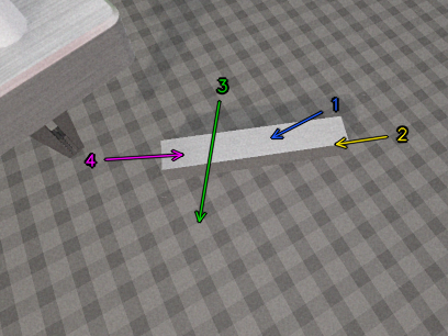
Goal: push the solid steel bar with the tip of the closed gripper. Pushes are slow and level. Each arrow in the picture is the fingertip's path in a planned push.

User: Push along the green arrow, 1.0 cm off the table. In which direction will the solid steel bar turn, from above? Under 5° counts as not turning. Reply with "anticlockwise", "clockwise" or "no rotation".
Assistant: anticlockwise
